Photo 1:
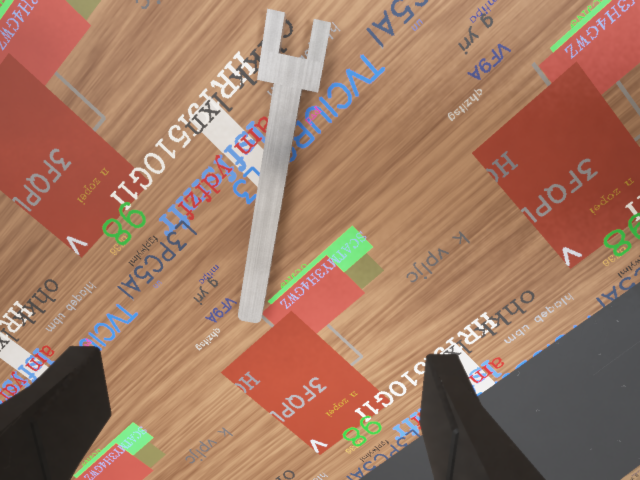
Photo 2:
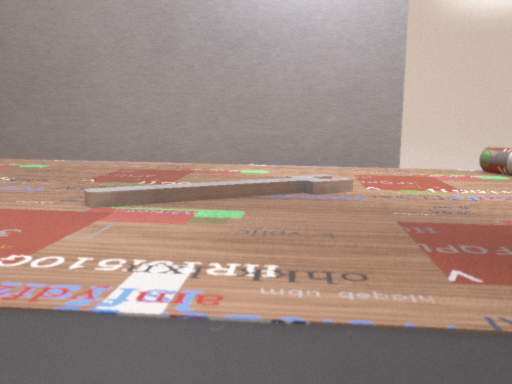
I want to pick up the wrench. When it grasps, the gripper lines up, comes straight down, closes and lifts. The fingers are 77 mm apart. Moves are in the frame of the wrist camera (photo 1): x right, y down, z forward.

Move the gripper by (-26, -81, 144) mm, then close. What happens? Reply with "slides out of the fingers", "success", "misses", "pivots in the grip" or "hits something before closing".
success

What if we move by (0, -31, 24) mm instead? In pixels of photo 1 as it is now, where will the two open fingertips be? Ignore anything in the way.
(143, 251) and (402, 256)

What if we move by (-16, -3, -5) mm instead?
(30, 376) and (358, 384)
